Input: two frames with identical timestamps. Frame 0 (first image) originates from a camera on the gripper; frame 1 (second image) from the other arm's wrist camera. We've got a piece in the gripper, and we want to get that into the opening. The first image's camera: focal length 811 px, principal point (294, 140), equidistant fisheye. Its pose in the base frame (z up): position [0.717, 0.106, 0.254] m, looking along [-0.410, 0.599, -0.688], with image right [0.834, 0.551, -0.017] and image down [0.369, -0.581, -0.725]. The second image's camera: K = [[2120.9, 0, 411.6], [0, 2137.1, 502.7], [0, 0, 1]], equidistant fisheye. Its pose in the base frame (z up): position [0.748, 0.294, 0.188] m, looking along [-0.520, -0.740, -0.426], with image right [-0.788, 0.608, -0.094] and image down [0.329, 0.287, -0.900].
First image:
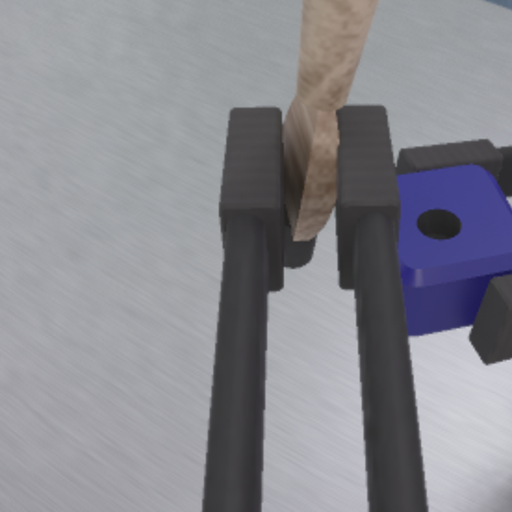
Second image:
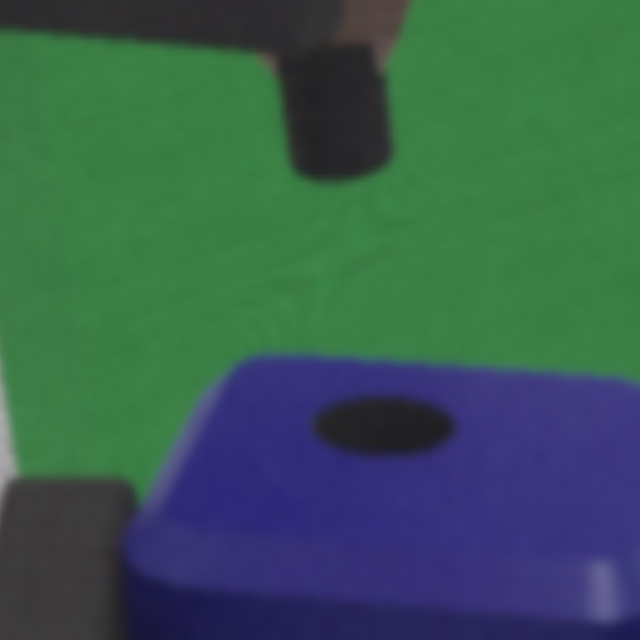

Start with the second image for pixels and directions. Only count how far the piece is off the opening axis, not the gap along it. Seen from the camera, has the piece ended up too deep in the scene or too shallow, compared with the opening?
Too deep
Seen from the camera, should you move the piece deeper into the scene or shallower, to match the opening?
Shallower
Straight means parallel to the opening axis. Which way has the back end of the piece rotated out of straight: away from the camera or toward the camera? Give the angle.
Toward the camera, 7°
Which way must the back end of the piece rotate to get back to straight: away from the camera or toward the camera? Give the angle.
Away from the camera, 7°
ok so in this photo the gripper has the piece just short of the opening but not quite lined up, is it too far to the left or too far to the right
too far to the left
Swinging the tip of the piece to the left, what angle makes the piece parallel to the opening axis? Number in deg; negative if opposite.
6
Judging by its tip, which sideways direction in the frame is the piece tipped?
Right
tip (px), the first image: (290, 252)
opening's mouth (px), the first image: (439, 224)
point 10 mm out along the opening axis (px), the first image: (444, 182)
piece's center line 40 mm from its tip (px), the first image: (329, 56)
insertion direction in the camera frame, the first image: [0.03, 0.80, 0.60]
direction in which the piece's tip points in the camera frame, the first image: [-0.13, 0.75, 0.64]
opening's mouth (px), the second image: (383, 425)
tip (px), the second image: (342, 160)
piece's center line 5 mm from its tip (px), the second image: (334, 95)
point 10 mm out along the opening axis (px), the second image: (386, 263)
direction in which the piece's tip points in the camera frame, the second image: [0.09, 0.82, 0.57]
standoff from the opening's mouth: 6.3 mm
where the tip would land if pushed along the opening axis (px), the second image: (341, 245)
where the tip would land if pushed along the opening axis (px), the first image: (291, 278)
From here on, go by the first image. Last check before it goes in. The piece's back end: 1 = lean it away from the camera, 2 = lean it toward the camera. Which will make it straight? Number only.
1
